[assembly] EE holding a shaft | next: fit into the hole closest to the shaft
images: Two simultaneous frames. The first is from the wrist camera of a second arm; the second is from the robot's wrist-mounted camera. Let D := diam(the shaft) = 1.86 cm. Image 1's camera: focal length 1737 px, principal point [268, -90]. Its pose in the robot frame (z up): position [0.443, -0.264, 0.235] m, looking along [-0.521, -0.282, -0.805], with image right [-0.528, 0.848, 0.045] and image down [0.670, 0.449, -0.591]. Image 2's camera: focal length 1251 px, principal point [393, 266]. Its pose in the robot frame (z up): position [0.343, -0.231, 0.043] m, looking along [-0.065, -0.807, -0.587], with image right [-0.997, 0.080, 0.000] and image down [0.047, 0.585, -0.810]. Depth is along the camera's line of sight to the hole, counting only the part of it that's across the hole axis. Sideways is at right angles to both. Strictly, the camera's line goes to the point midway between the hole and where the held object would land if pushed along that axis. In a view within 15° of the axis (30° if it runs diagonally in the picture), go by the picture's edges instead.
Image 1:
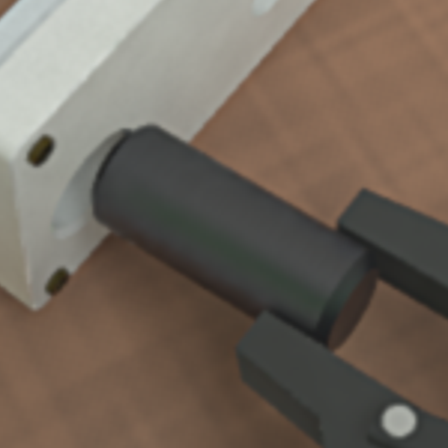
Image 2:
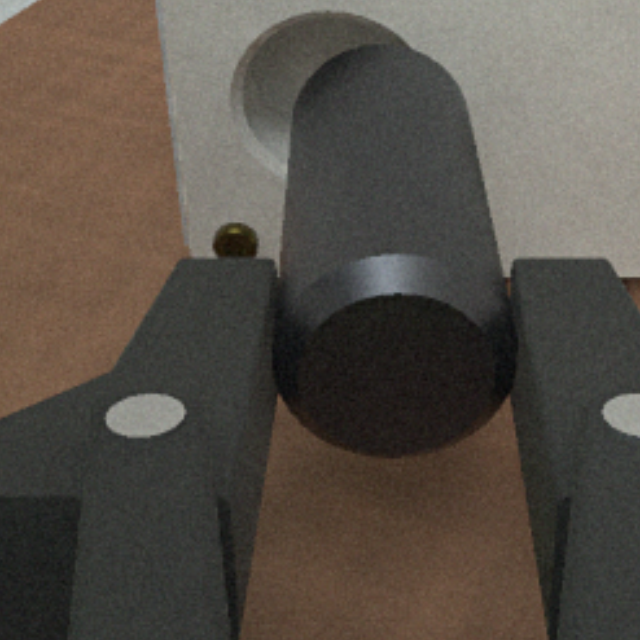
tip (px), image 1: [118, 168]
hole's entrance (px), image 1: [94, 183]
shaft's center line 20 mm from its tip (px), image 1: [217, 227]
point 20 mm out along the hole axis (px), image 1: [190, 252]
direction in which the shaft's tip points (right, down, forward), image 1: [-0.82, -0.42, 0.38]
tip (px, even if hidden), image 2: [380, 121]
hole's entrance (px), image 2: [331, 105]
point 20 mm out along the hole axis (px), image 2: [322, 209]
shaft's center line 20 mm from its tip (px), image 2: [386, 210]
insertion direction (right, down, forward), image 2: [0.00, -0.59, 0.81]
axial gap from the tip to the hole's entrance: 0.09 cm
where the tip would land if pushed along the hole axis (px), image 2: [380, 117]
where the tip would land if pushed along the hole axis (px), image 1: [114, 165]
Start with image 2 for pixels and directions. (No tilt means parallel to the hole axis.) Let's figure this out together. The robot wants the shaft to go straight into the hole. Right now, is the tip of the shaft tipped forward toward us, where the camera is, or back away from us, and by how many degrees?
Back away from us, 5 degrees.
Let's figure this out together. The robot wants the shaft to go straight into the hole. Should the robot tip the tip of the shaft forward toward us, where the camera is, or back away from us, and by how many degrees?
Forward toward us, 5 degrees.
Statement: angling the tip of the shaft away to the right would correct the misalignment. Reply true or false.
true
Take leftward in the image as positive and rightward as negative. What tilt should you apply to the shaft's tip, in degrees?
-2°
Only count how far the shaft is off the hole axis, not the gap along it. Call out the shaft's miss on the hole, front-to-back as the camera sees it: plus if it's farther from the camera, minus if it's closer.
+1.1 mm
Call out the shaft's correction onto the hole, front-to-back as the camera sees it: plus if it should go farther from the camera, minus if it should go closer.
-1.1 mm
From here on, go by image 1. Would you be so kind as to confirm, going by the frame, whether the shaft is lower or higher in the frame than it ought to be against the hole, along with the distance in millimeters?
Higher, 4.3 mm
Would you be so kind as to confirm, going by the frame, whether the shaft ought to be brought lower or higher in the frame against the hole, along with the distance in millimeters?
Lower, 4.3 mm
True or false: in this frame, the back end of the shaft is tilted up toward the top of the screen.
True
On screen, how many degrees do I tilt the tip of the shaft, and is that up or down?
4°, up
